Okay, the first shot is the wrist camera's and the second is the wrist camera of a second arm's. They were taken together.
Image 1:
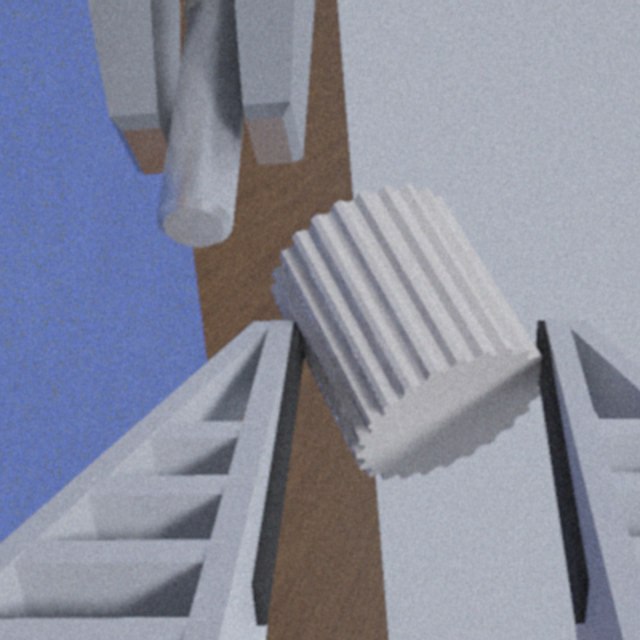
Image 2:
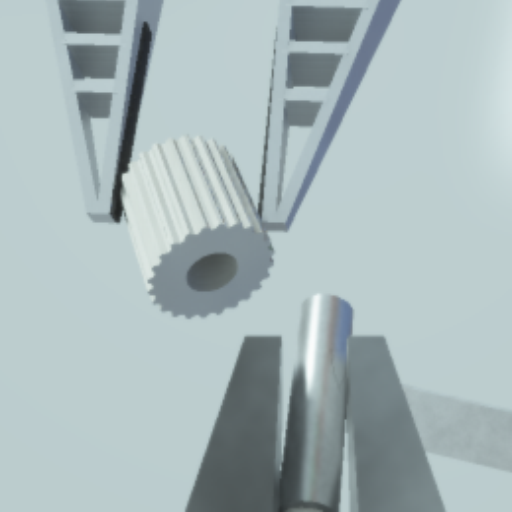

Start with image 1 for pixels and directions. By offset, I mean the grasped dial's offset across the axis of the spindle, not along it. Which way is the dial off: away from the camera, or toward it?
toward

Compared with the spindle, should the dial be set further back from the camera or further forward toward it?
Further back

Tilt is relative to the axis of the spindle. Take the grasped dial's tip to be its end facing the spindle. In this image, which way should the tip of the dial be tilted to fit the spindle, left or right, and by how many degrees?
Right, 25 degrees

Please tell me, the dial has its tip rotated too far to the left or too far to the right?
Too far to the left.
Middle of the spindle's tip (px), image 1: (193, 228)
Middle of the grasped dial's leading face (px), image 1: (362, 256)
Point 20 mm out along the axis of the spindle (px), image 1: (170, 406)
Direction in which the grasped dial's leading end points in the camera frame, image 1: [-0.44, -0.77, 0.46]
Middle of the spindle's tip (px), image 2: (327, 306)
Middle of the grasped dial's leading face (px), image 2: (212, 272)
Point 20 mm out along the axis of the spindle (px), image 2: (337, 196)
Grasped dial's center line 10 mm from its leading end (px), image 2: (193, 223)
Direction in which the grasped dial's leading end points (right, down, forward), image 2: [0.35, 0.55, -0.76]
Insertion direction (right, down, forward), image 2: [-0.09, 0.62, -0.78]
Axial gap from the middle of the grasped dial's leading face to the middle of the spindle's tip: 4.1 mm
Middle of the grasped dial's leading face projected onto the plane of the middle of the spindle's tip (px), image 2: (207, 296)
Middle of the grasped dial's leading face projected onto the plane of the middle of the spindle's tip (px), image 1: (363, 222)
